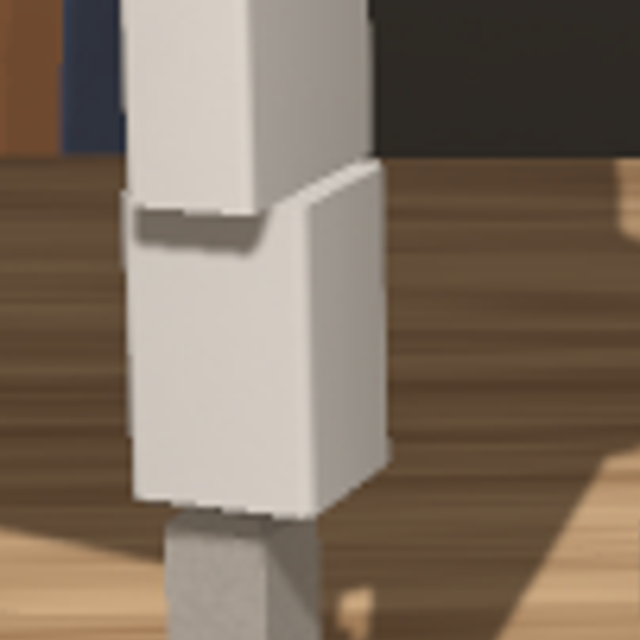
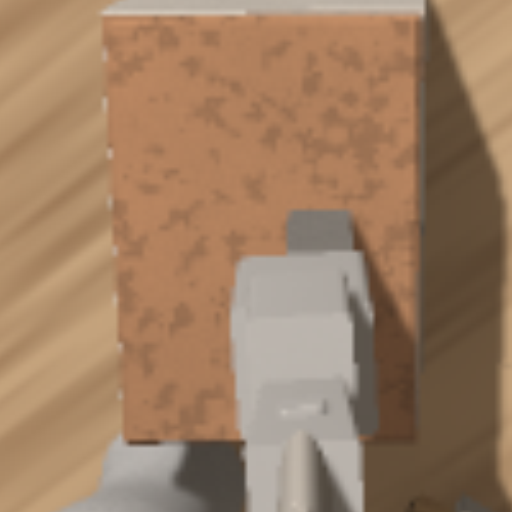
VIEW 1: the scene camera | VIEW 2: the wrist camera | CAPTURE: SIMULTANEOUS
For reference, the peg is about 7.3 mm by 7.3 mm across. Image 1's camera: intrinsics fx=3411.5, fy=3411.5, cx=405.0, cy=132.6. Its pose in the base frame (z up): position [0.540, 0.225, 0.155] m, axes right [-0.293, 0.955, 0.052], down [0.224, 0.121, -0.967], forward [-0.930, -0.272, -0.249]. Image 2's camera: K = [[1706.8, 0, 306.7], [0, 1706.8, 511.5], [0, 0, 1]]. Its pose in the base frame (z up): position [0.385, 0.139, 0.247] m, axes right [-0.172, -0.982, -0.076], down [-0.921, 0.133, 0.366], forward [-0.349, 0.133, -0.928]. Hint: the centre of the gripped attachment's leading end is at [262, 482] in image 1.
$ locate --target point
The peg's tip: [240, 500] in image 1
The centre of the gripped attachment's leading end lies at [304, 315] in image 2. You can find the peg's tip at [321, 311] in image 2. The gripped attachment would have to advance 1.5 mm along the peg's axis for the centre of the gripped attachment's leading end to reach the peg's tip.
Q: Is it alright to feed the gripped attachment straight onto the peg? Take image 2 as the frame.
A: No. Twist the gripped attachment 3 degrees clockwise, as seen from its back end. Move the gripped attachment 1.7 mm to the right. Then push it straight on.
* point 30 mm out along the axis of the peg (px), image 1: [228, 47]
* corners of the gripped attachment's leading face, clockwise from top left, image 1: [128, 501], [217, 443], [393, 463], [311, 524]
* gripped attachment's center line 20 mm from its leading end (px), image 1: [253, 181]
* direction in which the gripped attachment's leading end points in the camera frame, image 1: [0.02, 0.98, 0.21]
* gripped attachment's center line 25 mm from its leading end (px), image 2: [305, 388]
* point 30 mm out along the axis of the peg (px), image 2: [323, 400]
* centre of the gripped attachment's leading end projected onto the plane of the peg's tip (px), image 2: [304, 311]
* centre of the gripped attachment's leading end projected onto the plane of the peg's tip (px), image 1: [263, 504]
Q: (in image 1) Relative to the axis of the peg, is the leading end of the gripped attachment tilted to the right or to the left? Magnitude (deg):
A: 0 degrees
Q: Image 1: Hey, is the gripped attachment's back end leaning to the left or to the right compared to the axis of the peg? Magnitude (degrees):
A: 0 degrees
